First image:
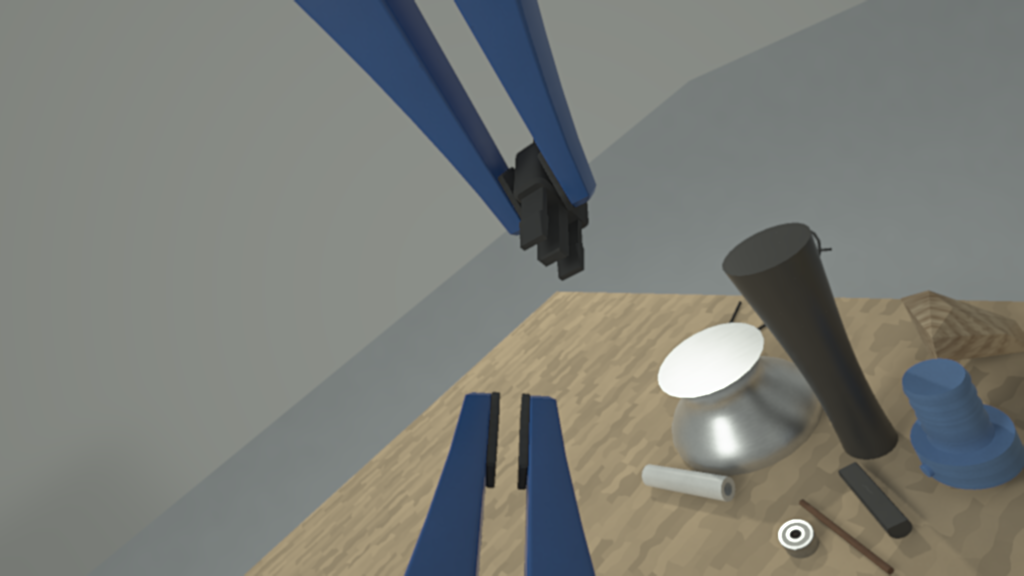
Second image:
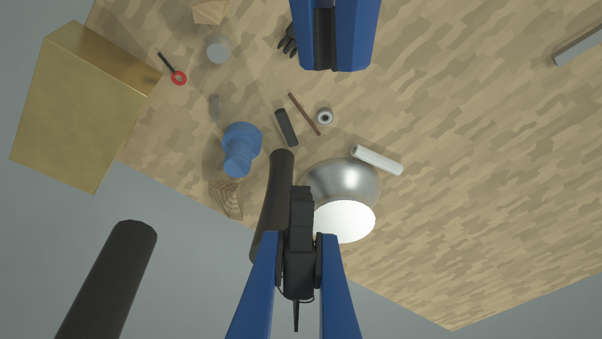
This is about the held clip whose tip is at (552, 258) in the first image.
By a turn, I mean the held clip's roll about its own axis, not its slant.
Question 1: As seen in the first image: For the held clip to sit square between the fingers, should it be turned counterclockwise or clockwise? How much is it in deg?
Clockwise, 4°
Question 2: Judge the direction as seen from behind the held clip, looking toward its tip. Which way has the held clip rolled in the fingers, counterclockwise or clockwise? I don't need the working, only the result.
Clockwise
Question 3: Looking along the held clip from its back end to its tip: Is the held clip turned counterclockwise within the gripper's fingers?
No
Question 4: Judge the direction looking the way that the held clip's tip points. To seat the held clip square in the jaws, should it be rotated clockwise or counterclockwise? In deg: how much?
Counterclockwise, 4°
